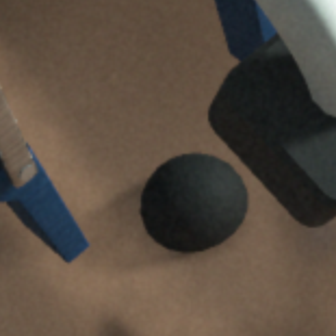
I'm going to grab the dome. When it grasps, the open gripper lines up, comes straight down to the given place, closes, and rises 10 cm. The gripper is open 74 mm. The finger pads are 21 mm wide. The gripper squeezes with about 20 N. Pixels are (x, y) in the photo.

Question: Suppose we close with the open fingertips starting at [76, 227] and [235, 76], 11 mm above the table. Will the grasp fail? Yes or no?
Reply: Yes
